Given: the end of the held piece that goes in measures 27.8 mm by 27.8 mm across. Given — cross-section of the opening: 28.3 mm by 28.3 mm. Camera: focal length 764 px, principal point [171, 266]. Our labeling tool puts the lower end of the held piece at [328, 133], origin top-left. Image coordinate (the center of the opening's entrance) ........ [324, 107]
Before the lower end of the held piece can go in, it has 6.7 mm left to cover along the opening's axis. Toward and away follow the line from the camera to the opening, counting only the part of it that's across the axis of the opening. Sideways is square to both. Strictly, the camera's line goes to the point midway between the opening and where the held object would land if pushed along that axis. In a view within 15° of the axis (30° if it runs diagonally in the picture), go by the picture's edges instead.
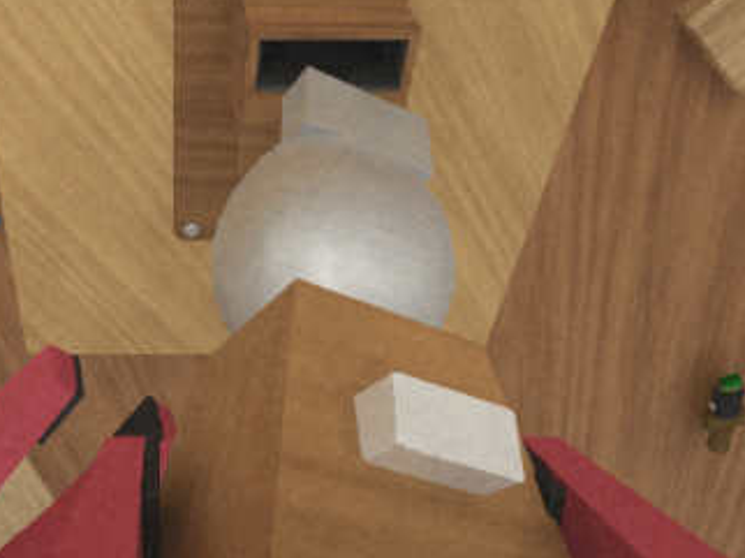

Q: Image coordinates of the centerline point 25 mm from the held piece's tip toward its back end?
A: [329, 228]
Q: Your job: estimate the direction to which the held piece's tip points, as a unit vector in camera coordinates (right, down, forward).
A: [0.11, -0.82, 0.57]
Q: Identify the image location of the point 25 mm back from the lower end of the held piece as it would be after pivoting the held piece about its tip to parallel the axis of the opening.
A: [349, 202]
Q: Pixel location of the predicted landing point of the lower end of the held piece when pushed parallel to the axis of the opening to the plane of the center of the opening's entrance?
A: [323, 118]
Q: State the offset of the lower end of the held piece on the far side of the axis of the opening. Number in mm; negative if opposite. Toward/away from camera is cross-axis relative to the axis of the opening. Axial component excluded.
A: 2.3
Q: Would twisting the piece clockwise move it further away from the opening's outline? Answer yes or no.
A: Yes
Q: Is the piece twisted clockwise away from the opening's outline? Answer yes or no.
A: Yes
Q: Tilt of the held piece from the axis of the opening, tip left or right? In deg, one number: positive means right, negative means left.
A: 12
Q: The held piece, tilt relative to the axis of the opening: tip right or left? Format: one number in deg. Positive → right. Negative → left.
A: 12
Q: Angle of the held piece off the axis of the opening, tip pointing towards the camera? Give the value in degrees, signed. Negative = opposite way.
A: 12
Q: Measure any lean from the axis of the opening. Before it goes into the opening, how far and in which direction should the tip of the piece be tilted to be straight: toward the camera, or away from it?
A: 12° away from the camera
